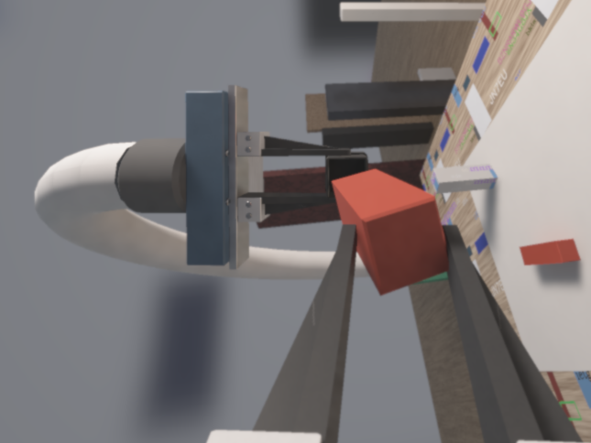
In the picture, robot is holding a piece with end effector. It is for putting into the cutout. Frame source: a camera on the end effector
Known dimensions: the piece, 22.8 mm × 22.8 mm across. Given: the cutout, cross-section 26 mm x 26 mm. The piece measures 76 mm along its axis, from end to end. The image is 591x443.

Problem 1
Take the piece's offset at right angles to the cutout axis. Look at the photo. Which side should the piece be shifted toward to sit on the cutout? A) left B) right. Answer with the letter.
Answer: A

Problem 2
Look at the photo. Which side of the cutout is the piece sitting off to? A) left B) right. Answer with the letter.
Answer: B

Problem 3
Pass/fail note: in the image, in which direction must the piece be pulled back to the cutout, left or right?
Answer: Left

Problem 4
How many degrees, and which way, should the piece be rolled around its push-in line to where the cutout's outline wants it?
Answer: 14° clockwise.

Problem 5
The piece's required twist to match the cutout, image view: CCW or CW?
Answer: CW

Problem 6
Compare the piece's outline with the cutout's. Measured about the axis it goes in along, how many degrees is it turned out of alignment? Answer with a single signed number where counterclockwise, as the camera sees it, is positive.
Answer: +14 degrees

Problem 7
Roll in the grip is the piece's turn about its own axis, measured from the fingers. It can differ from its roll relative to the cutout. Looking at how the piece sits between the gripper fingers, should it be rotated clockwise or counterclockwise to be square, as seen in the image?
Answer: Clockwise

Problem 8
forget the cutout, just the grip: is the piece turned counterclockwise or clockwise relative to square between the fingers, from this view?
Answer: counterclockwise

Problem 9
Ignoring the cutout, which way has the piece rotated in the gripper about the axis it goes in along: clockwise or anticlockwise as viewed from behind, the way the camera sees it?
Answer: anticlockwise

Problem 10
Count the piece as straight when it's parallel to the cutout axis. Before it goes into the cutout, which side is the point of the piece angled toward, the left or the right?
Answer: It's angled toward the left.

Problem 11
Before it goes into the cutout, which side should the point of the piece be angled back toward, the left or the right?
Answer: It should be angled back toward the right.

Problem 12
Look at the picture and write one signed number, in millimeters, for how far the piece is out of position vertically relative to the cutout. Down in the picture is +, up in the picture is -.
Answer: +1 mm

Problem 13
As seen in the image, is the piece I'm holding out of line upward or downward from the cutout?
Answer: downward

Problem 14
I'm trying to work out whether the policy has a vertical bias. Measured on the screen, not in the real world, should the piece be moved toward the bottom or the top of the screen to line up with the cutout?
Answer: Top
